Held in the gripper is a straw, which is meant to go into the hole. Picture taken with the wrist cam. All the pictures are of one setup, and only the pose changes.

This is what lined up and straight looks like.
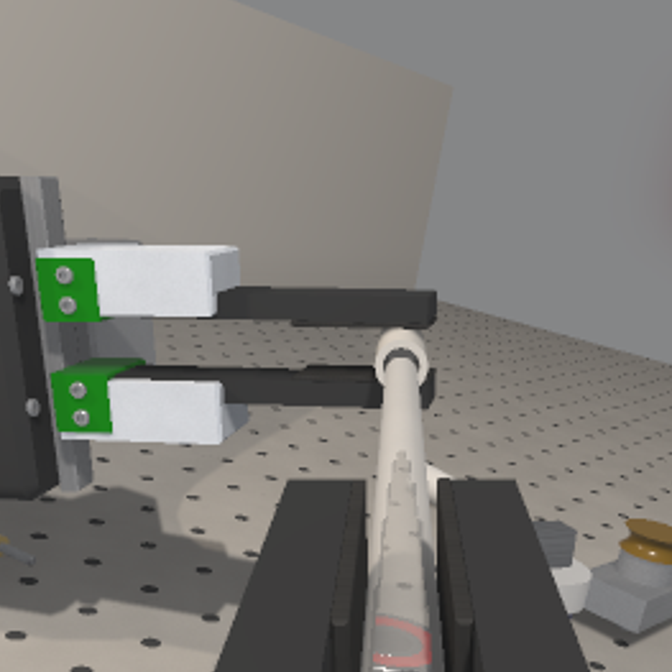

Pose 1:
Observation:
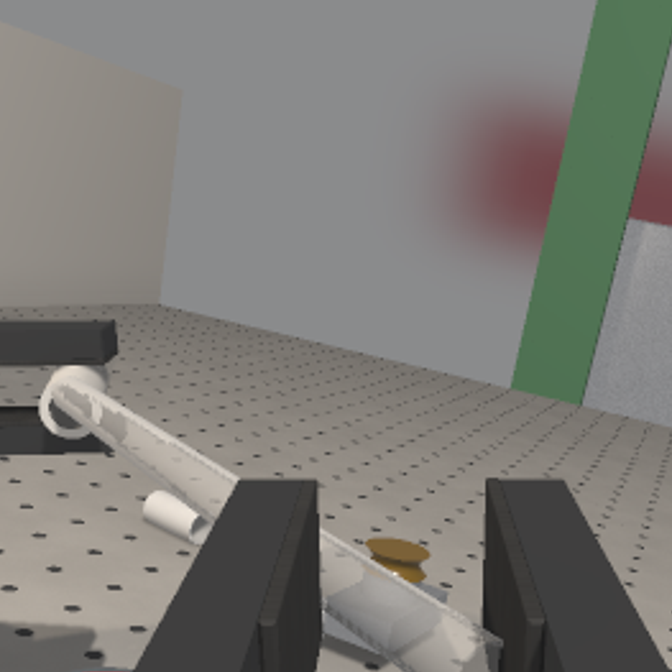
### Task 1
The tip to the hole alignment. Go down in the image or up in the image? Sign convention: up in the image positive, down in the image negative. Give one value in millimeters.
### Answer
-4
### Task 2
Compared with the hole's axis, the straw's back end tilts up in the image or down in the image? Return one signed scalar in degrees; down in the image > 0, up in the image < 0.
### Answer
0

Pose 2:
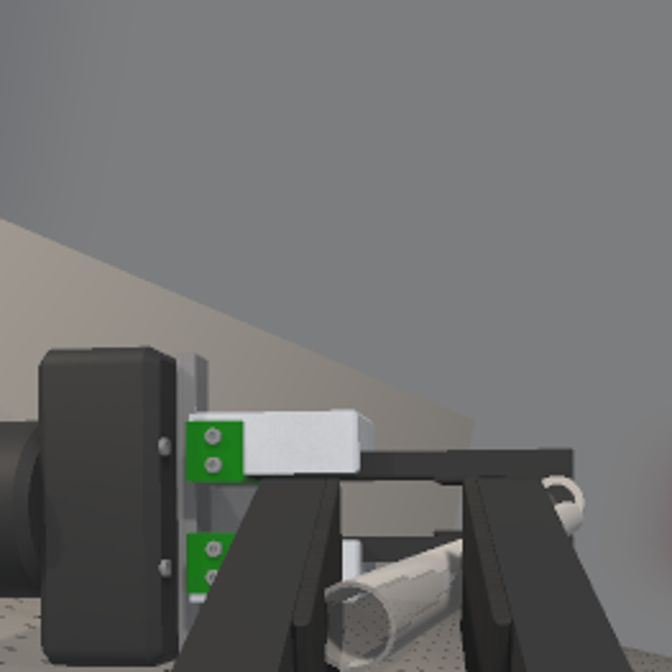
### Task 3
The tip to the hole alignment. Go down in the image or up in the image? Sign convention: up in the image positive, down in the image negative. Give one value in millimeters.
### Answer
4
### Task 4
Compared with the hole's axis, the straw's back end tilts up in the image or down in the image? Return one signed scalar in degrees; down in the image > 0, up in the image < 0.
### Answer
4

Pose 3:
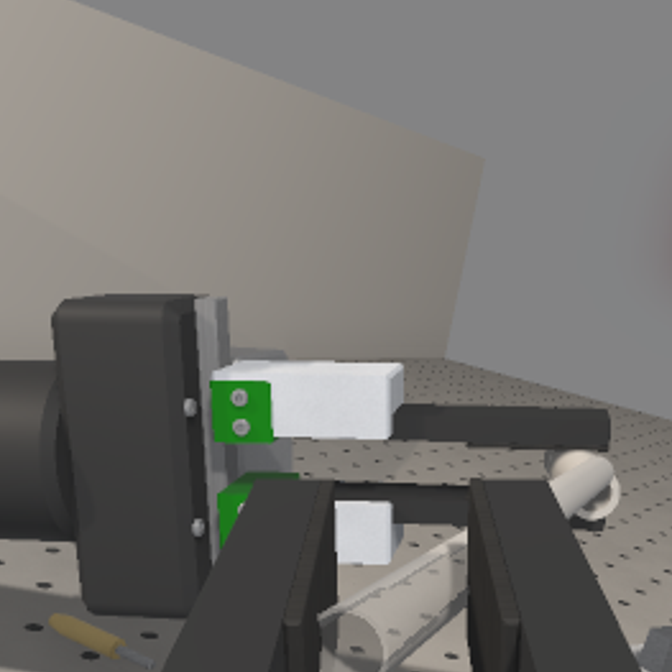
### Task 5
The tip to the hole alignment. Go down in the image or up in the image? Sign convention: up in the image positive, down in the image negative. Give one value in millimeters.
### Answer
-6
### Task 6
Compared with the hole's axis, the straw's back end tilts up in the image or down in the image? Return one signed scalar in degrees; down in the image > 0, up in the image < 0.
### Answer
-7

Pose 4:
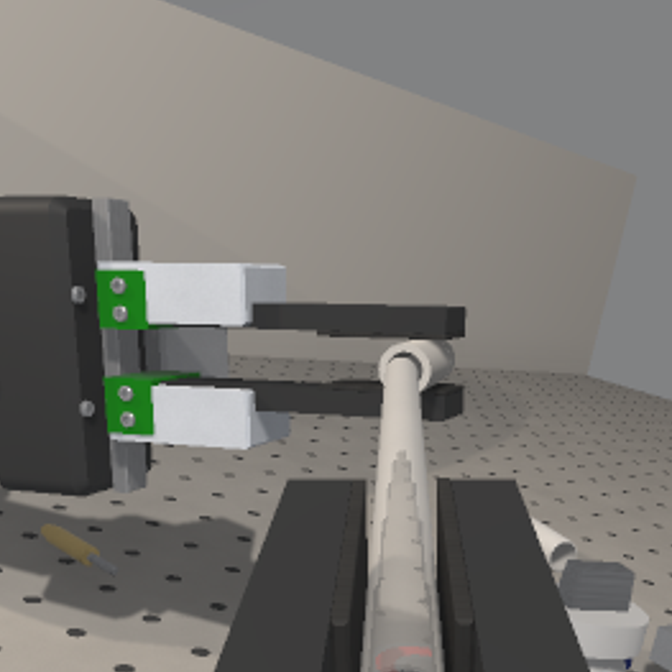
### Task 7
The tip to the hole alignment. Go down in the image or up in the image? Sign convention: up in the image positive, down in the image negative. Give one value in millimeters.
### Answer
0
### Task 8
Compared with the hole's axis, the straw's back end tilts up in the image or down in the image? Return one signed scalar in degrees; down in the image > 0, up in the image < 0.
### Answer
5

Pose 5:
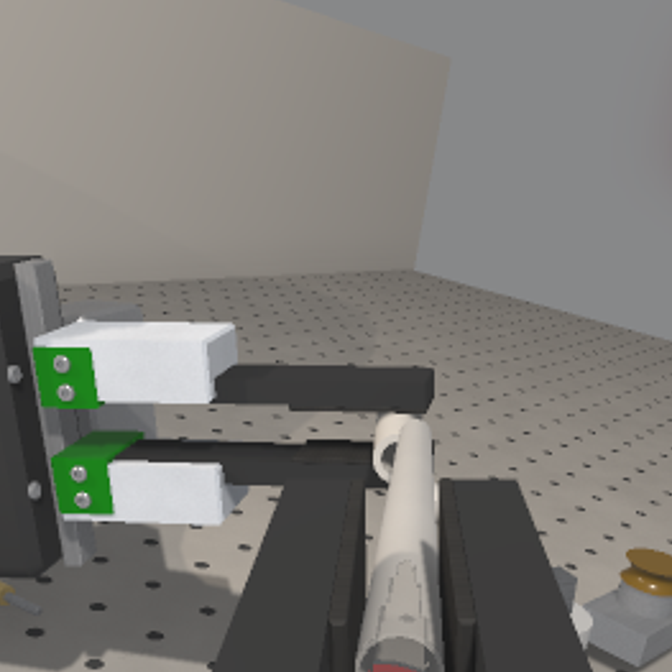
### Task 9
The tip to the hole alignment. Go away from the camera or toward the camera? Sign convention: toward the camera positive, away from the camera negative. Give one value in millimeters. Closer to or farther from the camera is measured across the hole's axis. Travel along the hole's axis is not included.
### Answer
-7
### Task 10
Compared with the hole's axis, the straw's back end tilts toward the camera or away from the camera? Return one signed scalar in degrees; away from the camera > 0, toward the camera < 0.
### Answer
-9

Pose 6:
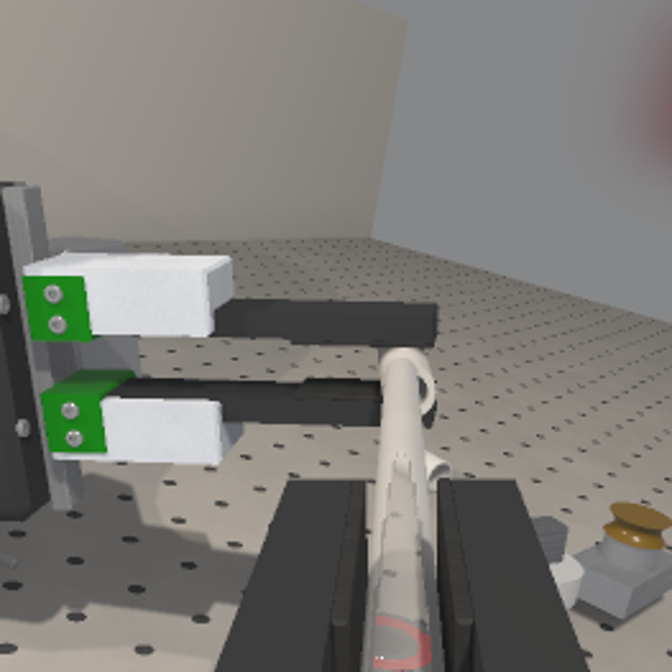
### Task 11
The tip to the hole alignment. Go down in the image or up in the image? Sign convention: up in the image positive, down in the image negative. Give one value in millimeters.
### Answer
-6
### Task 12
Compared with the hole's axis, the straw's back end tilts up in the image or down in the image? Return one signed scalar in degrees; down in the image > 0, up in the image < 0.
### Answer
-4

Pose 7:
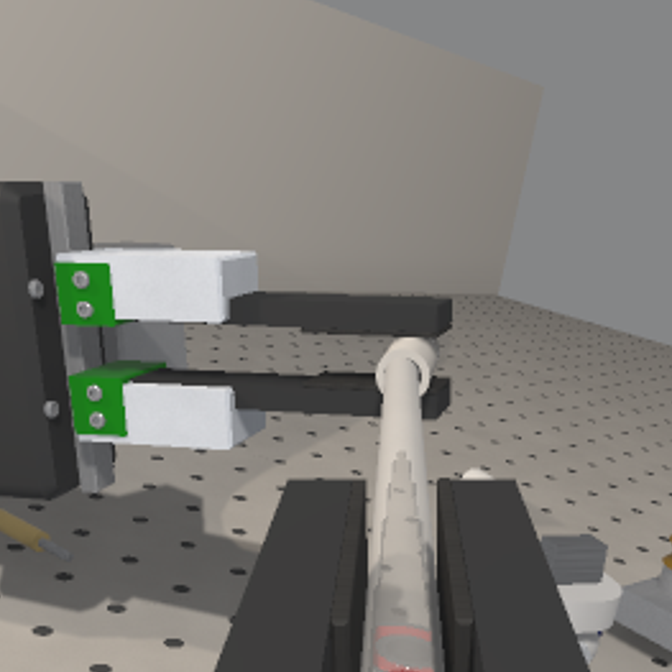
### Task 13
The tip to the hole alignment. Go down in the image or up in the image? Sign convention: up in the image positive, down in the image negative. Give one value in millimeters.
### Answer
-1
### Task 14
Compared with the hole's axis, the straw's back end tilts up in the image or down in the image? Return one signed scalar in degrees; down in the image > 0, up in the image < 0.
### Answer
0
